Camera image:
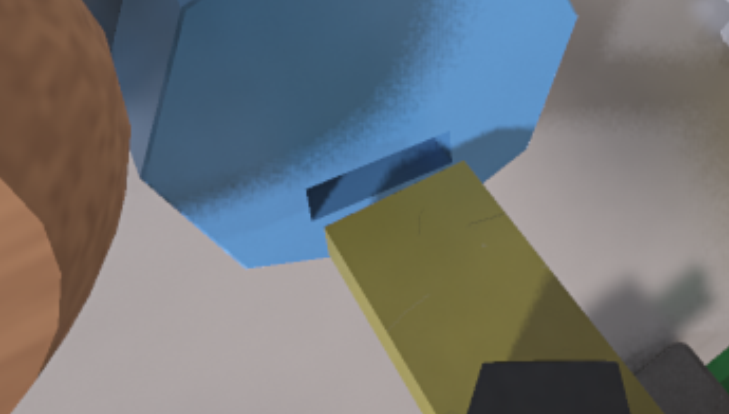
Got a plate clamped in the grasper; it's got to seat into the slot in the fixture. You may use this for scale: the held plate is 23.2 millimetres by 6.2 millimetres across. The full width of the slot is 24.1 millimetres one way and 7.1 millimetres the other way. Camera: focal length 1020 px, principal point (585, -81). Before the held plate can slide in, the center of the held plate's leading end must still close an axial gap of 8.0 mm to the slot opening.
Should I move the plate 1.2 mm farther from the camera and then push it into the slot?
No. Swing the plate's back end 3° closer to the camera, pivoting on its leading end. Then make that move, and push it straight in.
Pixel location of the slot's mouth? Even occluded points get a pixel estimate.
(382, 175)
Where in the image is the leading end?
(397, 205)
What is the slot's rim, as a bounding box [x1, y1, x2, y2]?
[305, 130, 452, 221]
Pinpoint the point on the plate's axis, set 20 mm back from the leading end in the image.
(462, 299)
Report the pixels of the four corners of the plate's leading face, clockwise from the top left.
(323, 226), (463, 159), (465, 186), (328, 253)
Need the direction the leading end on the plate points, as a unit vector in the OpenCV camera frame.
[-0.57, -0.47, 0.67]
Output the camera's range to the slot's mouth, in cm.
17.0 cm
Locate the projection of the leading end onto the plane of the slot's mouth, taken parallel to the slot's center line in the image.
(377, 172)
